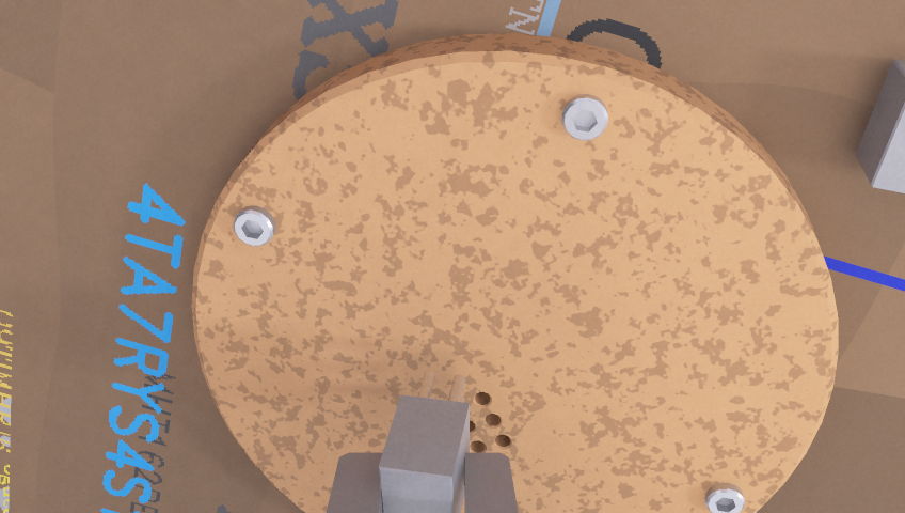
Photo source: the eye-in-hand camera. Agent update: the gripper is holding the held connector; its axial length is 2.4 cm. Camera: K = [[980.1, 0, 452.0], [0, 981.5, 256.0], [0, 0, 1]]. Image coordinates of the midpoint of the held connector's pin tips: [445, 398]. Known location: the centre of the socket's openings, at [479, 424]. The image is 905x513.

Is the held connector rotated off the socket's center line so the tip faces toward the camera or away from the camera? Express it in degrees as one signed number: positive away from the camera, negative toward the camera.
-7
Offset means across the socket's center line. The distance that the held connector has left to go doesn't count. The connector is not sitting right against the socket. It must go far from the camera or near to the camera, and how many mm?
Far from the camera, by 10.4 mm.
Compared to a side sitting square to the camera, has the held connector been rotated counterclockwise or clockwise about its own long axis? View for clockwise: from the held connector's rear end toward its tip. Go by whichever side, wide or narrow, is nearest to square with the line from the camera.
counterclockwise
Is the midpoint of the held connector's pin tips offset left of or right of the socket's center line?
left
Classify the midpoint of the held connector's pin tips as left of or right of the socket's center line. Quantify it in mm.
left, 6.9 mm
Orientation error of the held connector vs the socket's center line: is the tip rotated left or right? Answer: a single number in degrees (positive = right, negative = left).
1
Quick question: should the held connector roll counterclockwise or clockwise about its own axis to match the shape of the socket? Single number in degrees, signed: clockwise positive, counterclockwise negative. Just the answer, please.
-23
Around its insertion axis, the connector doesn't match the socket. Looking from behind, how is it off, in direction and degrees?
Clockwise by 23°
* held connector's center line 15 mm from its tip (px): [427, 465]
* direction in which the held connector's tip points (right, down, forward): [0.18, -0.59, 0.78]
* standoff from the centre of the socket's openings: 7.8 mm
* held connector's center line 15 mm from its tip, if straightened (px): [431, 457]
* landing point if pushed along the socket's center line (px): [451, 371]
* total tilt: 8°
